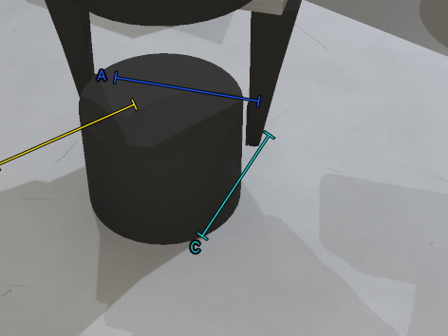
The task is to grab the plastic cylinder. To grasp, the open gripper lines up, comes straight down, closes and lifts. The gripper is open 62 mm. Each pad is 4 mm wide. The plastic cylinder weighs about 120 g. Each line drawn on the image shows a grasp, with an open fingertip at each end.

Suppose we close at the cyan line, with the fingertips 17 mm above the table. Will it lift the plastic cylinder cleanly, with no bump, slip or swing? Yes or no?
No
